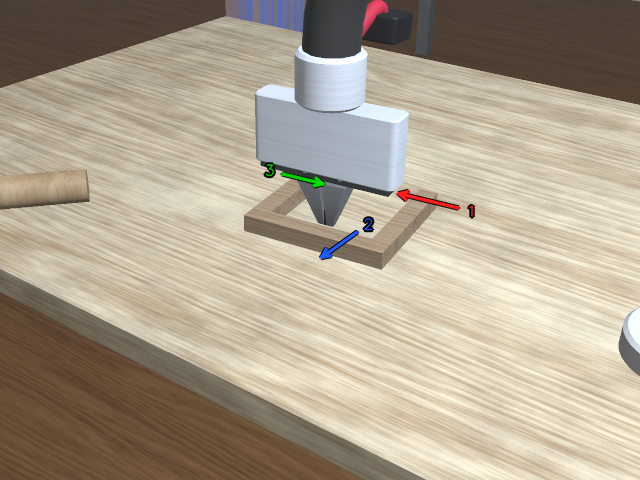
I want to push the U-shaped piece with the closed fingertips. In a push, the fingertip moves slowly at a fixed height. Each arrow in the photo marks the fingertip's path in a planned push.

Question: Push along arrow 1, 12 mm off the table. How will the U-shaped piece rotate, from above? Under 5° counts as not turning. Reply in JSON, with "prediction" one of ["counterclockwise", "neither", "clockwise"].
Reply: {"prediction": "counterclockwise"}
